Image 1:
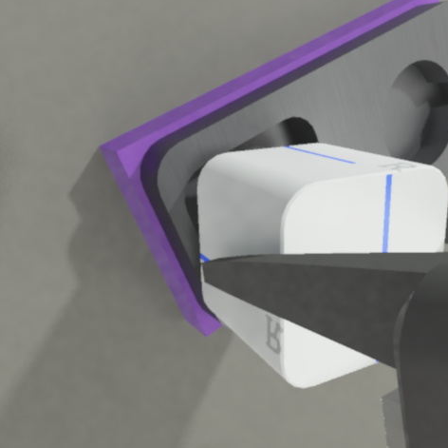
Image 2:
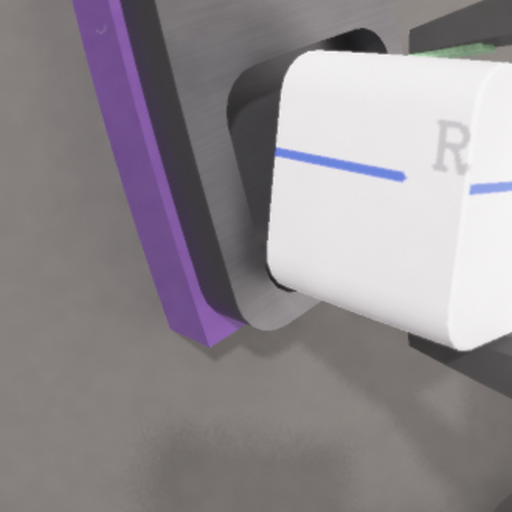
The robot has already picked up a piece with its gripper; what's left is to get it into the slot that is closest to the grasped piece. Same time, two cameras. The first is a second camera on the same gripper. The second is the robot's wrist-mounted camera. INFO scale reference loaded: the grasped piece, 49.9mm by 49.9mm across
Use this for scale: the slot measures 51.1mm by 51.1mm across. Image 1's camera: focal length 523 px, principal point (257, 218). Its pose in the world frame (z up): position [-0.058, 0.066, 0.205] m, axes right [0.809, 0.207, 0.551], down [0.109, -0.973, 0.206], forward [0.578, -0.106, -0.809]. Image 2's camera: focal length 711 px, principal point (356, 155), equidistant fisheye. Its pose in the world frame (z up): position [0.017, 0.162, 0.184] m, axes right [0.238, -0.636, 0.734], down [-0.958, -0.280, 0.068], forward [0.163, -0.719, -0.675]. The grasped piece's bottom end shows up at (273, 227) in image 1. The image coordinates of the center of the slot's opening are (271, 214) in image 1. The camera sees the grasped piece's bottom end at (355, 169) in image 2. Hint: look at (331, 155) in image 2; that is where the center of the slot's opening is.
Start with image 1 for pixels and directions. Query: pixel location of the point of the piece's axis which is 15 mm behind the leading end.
(300, 241)
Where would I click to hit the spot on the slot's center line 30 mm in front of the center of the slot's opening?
(334, 236)
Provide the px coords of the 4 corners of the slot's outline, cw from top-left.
(174, 181), (308, 106), (347, 239), (235, 321)
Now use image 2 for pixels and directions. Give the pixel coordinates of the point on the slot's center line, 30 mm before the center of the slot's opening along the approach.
(440, 166)
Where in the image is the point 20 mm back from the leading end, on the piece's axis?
(427, 184)
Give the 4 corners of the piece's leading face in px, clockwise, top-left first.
(285, 48), (429, 70), (408, 262), (264, 289)
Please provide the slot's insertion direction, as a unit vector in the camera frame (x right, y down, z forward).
[-0.73, -0.07, 0.68]
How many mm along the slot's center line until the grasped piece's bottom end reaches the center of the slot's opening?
5 mm
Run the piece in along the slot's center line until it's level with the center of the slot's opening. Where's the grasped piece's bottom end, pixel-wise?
(340, 167)
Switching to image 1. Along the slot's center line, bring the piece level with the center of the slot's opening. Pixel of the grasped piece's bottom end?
(265, 224)
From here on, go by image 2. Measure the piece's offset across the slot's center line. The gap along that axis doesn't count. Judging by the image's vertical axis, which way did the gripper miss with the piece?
Down
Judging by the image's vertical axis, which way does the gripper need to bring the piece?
Up
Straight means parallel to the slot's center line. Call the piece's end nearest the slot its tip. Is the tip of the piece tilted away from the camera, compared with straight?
No
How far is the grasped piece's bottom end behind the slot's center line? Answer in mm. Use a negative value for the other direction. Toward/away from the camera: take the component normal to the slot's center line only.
3
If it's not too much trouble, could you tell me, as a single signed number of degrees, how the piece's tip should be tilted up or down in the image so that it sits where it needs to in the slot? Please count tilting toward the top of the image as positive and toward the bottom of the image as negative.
-3.9°
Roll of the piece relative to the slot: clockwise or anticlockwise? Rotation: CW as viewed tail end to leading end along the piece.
clockwise
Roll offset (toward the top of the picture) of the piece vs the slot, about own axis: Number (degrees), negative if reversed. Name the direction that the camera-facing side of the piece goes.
20.5
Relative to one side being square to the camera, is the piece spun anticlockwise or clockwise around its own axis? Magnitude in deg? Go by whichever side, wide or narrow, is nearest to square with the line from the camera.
8.6° anticlockwise
